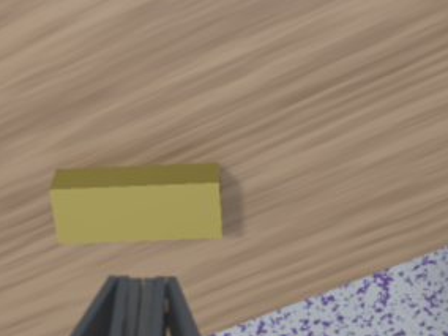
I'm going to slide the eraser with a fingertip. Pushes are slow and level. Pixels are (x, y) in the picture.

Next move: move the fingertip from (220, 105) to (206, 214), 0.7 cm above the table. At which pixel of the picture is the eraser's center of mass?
(138, 203)

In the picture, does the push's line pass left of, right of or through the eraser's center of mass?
Right of it

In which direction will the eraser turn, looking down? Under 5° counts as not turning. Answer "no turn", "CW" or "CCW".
CW
